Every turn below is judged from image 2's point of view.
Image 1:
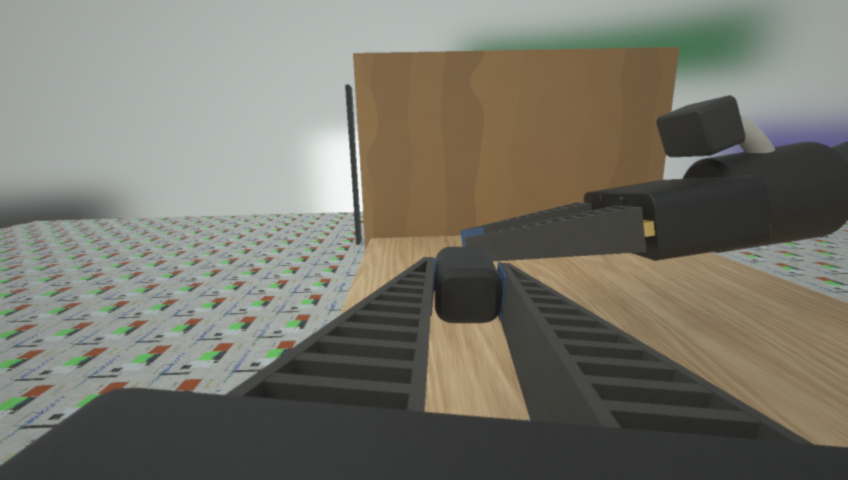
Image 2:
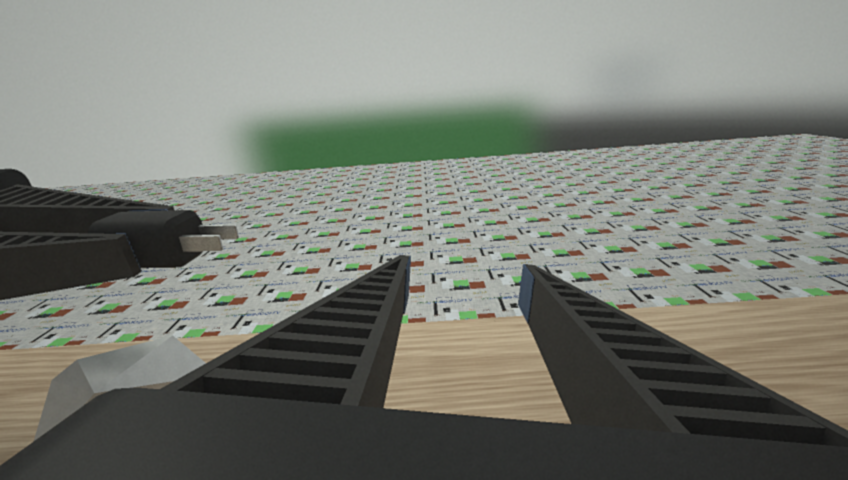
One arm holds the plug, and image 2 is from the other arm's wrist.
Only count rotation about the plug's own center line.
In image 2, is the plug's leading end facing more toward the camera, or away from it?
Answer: toward
